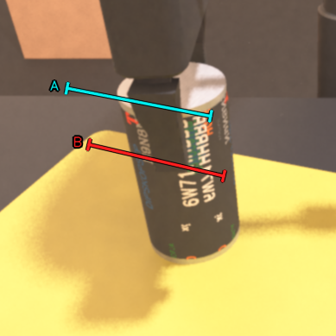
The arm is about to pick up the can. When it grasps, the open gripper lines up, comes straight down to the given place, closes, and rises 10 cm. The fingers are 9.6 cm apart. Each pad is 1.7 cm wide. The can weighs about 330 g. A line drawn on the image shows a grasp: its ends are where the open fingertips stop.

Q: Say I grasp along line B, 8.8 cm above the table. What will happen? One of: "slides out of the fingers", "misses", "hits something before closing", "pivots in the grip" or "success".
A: slides out of the fingers
